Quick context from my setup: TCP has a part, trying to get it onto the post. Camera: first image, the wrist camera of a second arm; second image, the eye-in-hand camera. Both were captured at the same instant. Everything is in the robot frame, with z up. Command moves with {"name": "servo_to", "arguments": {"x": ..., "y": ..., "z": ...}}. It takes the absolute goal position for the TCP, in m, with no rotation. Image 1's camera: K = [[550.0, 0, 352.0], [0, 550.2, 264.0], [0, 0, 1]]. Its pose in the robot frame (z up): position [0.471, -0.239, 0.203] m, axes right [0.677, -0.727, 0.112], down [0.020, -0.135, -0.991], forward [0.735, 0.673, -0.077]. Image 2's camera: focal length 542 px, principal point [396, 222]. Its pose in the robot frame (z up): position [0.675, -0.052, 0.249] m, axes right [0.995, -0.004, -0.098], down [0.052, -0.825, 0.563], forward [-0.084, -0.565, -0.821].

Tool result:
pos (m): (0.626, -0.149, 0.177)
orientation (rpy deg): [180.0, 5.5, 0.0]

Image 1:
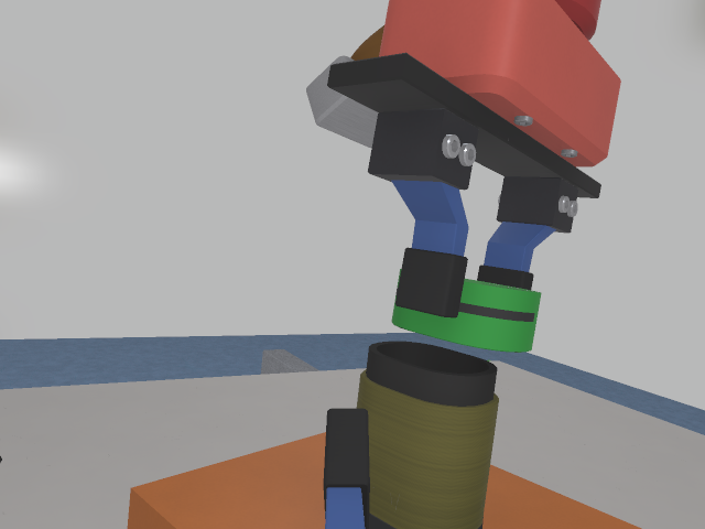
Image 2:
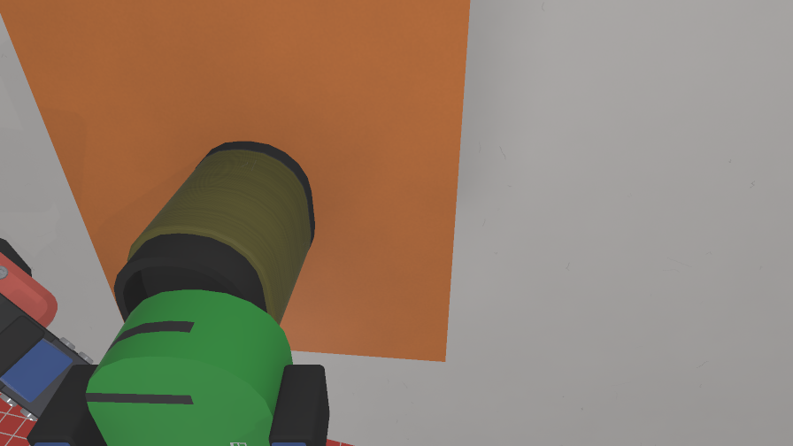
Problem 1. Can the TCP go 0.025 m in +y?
{"name": "servo_to", "arguments": {"x": 0.626, "y": -0.124, "z": 0.177}}
